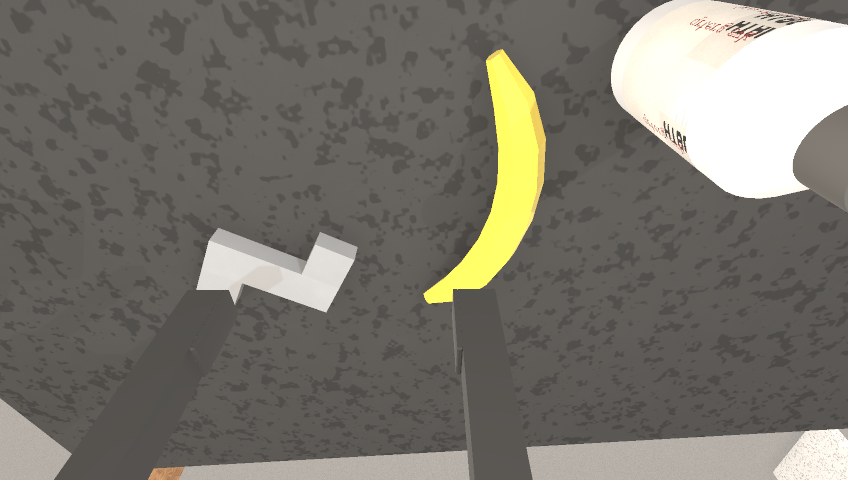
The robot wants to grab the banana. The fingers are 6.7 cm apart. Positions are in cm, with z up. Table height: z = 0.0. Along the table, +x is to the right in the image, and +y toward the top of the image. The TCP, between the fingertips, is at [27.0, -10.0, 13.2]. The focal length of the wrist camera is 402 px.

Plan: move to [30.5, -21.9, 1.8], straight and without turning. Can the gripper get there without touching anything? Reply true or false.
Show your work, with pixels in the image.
Path of the gripper's tip: [343, 301] to [438, 307]
Height above the table: 13.2 cm to 1.8 cm
Nothing is in the way.
Answer: true
